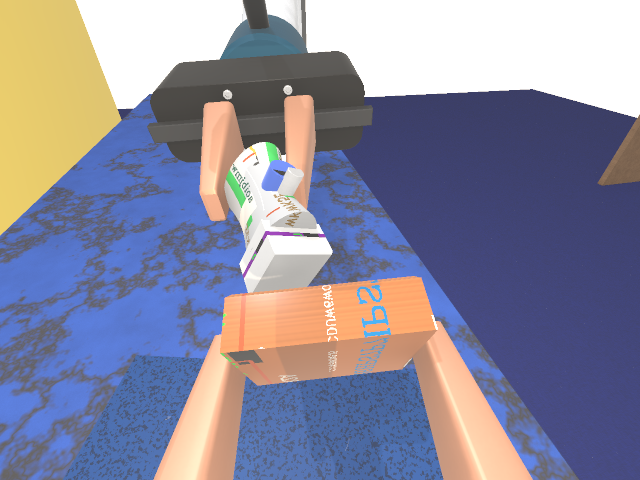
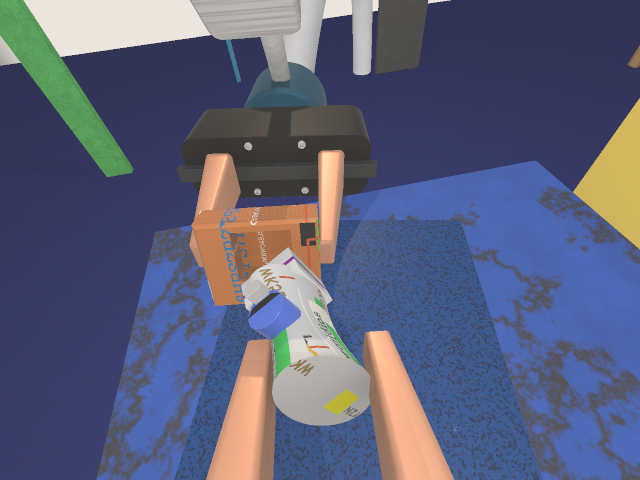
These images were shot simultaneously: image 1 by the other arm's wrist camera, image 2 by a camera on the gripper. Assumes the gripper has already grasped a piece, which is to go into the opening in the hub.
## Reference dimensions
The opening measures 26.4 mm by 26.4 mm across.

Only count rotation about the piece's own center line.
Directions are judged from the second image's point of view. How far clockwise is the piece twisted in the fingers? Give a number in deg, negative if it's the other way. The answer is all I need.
-32

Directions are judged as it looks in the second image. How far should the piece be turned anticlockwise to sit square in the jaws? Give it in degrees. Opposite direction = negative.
-32

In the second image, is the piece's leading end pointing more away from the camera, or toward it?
away
